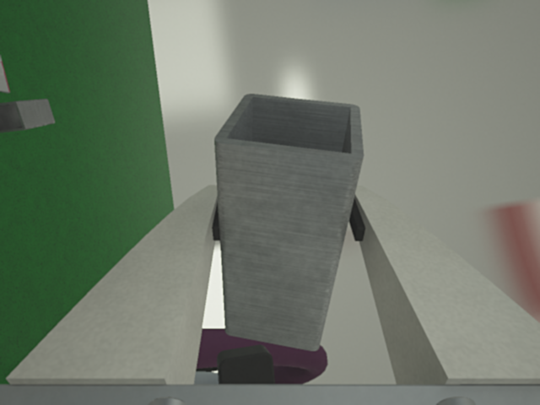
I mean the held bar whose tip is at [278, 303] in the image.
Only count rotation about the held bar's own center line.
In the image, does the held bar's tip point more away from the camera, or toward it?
Away
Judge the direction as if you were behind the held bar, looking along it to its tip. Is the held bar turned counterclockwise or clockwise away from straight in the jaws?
Clockwise
